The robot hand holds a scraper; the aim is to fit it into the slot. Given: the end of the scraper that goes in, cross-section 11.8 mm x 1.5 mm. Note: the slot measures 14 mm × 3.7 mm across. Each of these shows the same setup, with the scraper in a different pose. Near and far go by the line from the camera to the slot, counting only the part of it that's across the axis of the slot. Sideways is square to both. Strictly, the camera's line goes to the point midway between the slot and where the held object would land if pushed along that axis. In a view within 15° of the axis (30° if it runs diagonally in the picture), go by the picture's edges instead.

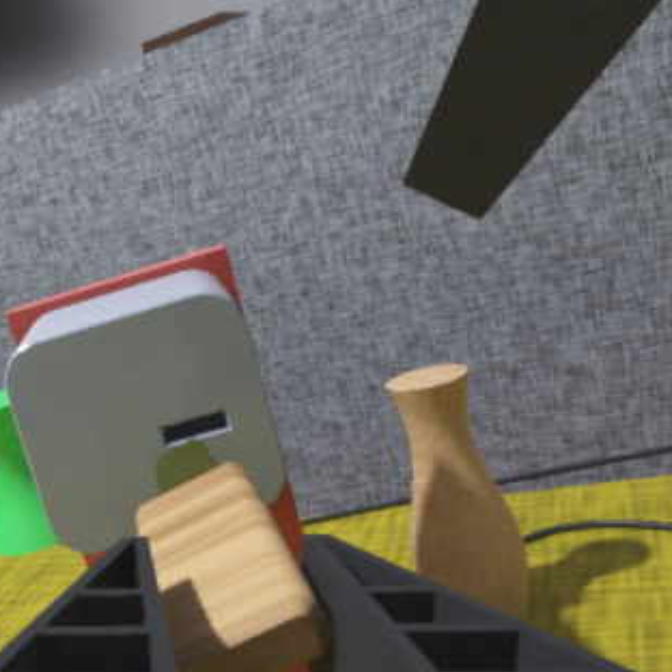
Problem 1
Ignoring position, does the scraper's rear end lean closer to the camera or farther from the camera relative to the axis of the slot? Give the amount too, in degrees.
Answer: 0°

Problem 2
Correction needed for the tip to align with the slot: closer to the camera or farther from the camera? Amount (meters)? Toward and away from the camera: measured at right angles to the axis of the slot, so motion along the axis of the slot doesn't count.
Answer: Closer, 0.0037 m

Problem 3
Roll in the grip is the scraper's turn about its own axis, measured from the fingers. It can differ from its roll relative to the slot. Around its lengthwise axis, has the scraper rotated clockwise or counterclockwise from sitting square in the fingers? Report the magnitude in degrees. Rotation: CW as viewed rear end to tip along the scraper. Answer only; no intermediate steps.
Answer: Counterclockwise, 27°

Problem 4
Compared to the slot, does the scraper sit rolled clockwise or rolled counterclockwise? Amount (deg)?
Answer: Counterclockwise, 12°

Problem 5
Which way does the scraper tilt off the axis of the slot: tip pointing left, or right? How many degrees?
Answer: Left, 3°
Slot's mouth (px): (195, 428)

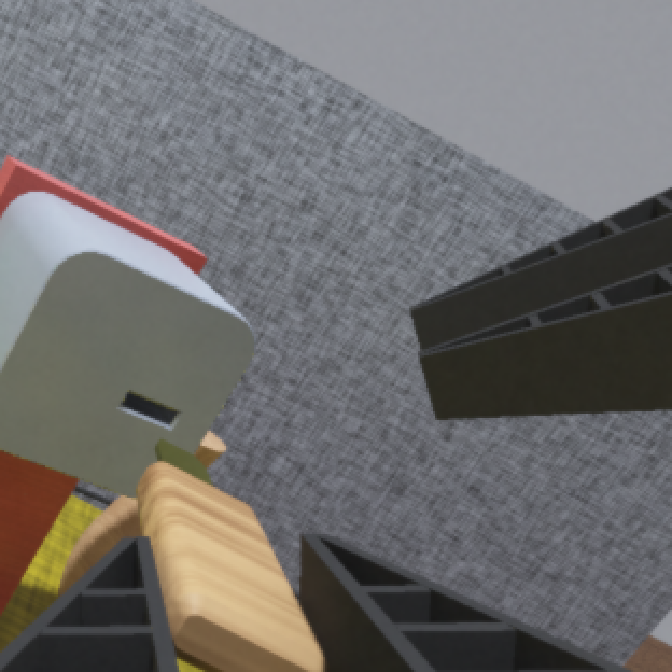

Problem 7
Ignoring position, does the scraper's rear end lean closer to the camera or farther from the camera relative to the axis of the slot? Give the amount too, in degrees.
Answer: Closer, 20°

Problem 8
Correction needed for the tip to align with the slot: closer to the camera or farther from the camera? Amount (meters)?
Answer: Closer, 0.0028 m

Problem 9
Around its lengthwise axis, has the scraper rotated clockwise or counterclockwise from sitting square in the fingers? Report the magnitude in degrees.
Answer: Clockwise, 30°

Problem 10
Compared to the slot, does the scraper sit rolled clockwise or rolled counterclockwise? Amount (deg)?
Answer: Clockwise, 1°

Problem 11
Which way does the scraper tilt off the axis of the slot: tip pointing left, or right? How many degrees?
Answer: Right, 5°
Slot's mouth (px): (150, 410)

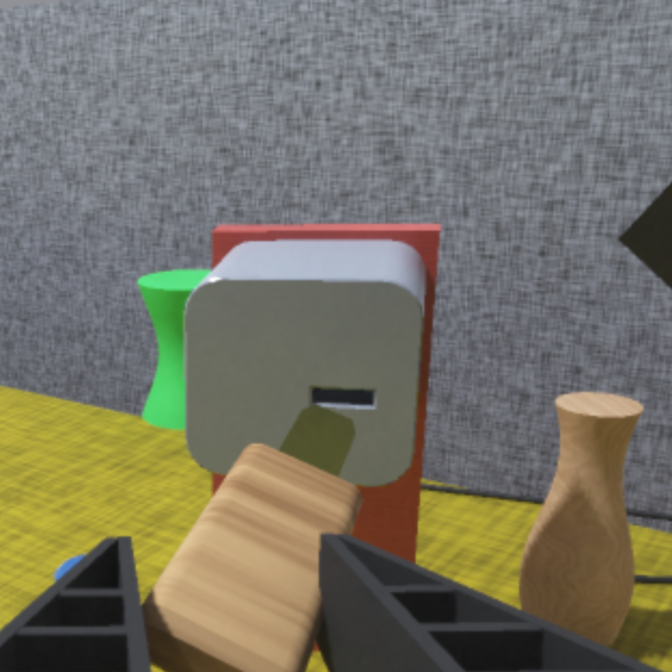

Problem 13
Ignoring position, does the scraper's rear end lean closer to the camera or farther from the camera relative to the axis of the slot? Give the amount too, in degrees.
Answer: Farther, 1°

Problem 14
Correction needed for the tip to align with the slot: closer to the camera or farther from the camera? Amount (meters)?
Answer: Farther, 0.0058 m

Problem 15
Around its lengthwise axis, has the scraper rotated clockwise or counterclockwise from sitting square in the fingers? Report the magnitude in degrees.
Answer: Clockwise, 20°

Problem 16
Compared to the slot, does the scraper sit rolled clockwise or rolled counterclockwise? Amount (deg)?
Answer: Clockwise, 21°

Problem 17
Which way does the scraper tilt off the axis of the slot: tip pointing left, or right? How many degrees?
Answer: Right, 4°
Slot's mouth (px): (342, 397)

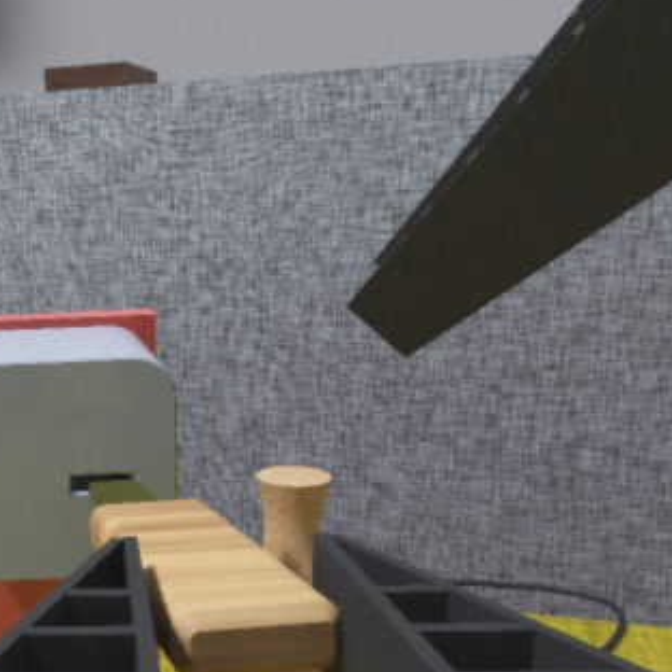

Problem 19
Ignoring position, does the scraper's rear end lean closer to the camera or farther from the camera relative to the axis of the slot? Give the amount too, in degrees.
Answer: Closer, 3°

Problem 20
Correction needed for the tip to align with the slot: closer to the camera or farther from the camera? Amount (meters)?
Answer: Farther, 0.0008 m

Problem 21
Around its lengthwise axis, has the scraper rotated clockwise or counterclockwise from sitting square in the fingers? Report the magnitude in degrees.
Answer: Counterclockwise, 1°

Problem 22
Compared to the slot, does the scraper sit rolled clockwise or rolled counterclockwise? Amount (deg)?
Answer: 0°

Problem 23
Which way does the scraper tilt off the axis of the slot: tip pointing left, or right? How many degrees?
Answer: Left, 6°
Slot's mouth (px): (103, 483)

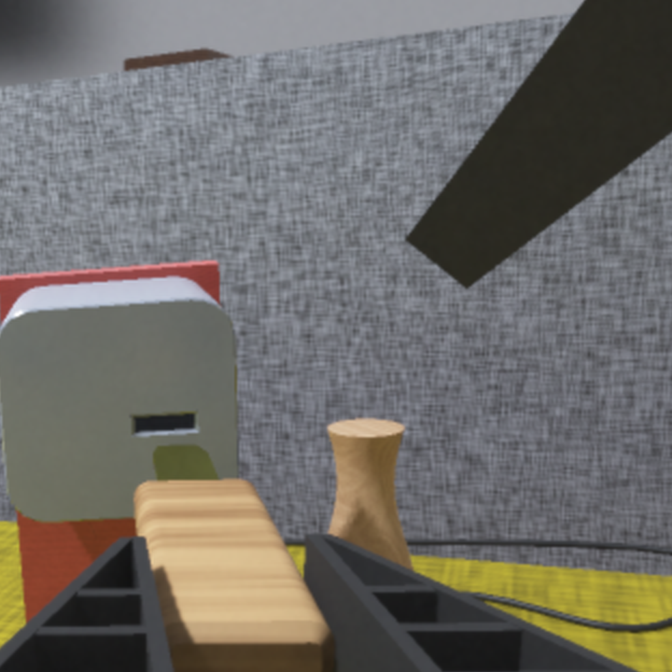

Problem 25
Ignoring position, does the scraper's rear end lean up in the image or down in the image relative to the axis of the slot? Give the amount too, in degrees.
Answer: 0°

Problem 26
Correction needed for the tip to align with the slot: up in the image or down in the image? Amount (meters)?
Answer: Up, 0.0027 m

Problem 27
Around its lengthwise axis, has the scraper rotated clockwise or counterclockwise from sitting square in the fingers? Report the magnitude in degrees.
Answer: 0°

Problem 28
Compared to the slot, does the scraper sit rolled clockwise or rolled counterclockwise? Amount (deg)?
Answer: Clockwise, 2°

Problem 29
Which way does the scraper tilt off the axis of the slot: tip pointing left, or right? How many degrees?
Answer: 0°
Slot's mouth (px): (164, 423)
